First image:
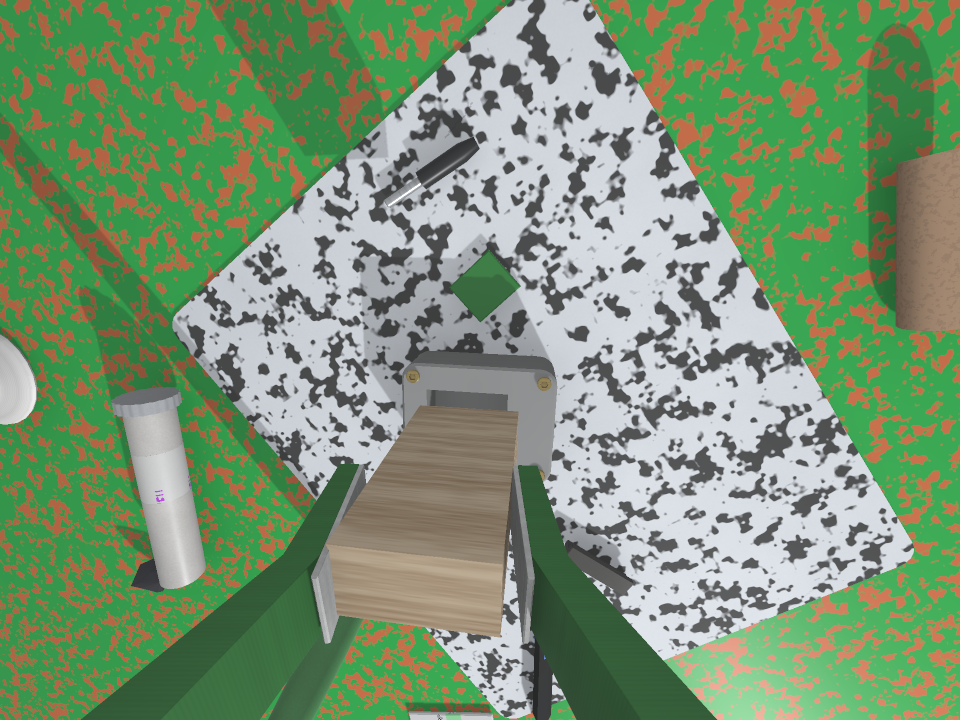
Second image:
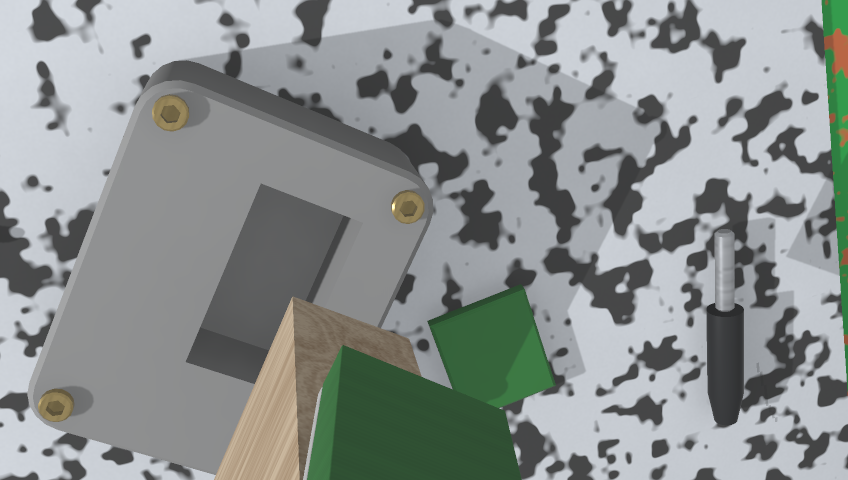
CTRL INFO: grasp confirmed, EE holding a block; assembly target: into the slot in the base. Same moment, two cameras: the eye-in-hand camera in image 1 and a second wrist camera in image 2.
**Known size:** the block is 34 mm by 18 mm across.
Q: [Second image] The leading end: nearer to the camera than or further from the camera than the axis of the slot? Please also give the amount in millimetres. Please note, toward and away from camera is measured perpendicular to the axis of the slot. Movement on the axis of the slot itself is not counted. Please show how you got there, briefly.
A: The second image: leading end at [306, 419], slot at [273, 292]
The first image: leading end at [468, 431], slot at [466, 412]
Let g be the gap along the axis, d the offset away from the second image's camera, and s the offset to the right in the second image
s ≈ 2.7 mm
In the second image it looks 18.8 mm out along the axis: 0.37 g + 0.93 d - 0.02 s = 18.8
In the first image it looks 5.9 mm out along the axis: 0.4 g - 0.68 d - 0.61 s = 5.9
Solving: g = 31.8 mm, d = 7.6 mm
Answer: 7.6 mm further
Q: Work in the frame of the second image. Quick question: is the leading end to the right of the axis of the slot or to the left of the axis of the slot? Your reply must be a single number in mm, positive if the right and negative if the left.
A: 2.7
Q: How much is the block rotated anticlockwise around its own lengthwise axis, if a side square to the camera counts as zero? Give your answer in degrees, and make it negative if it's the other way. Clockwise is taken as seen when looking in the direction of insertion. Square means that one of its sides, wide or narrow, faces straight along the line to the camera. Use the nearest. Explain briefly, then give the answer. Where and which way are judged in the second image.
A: Across its leading end, its midline runs from [247, 400] to [362, 438]
Square to the camera, that would run from [243, 424] to [367, 414]
So it's rolled about 25° clockwise
Answer: -25
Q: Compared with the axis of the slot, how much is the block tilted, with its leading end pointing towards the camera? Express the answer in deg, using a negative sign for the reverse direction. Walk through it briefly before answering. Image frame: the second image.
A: Leading end at [306, 419]
10 mm back along its center line: [308, 453]
If it were straight, that would be at [311, 455]
The difference has a component of 2.5 px nearer to the camera
At about 6.41 px/mm, that's 2.5 / 6.41 = 0.4 mm
Its back end leans asin(0.4 / 10) = 2° that way, so its leading end points further from the camera
Answer: -2
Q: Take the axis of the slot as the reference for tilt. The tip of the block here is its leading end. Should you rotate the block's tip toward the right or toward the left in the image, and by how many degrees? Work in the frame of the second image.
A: Toward the left, 2°
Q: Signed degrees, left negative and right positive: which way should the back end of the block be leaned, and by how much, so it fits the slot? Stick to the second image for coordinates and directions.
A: +2°
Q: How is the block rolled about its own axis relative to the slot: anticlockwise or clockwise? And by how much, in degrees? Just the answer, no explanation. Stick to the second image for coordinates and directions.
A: 0°
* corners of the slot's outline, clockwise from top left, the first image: [426, 389], [507, 394], [506, 435], [427, 429]
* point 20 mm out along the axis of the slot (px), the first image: [458, 432]
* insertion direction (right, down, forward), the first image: [0.12, -0.25, 0.96]
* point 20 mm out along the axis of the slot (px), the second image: [278, 341]
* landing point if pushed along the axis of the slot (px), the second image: [293, 331]
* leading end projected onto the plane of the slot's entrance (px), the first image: [479, 400]
